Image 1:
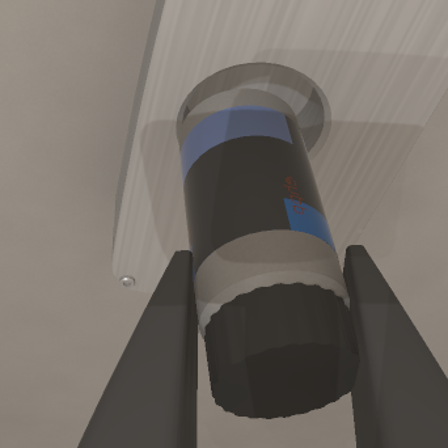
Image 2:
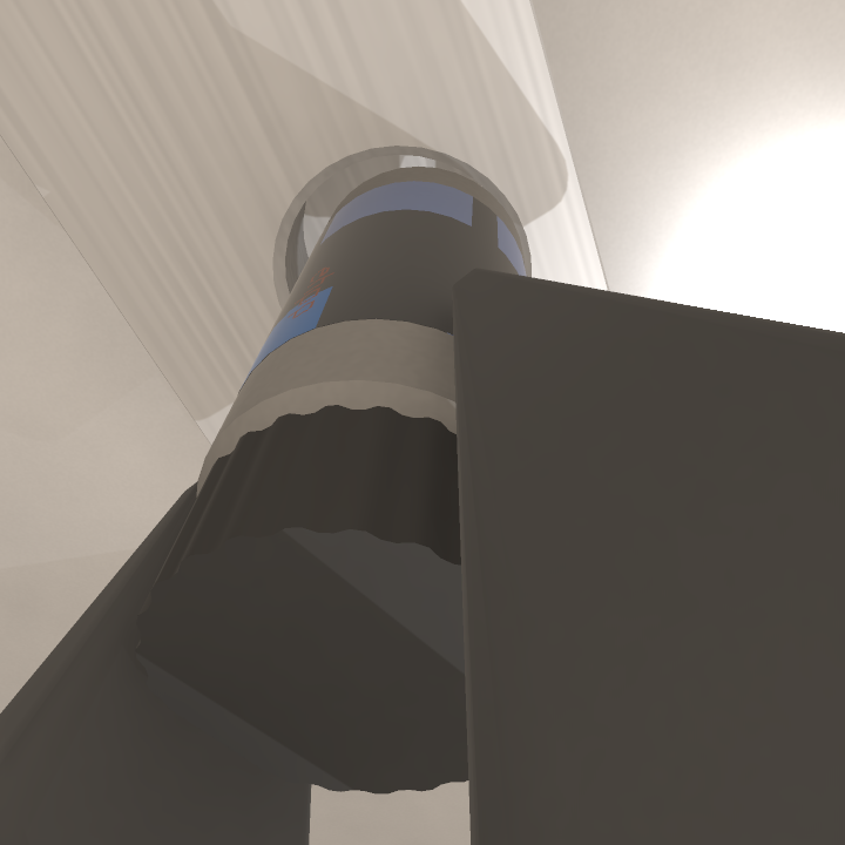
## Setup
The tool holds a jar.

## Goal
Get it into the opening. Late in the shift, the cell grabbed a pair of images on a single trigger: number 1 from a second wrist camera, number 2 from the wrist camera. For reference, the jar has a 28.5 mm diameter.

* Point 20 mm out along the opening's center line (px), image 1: [262, 183]
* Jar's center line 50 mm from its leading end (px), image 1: [271, 299]

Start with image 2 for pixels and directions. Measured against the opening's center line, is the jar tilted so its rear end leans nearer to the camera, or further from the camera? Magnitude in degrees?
Further, 1°

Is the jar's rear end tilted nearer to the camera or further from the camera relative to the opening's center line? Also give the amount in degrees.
Further, 1°
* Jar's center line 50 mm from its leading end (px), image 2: [379, 495]
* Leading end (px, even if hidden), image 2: [422, 265]

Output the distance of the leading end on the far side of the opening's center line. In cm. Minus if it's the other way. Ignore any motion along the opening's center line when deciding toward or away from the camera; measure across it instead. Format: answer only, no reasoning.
-0.29
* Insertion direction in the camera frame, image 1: [-0.14, -0.84, 0.52]
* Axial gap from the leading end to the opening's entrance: 0.09 cm
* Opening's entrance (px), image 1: [254, 127]
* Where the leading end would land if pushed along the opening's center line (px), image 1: [237, 129]
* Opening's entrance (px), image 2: [402, 280]
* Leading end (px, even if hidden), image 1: [238, 131]
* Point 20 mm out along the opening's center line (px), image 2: [395, 345]
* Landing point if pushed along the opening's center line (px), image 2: [422, 262]
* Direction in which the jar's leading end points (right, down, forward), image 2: [0.07, -0.57, 0.82]
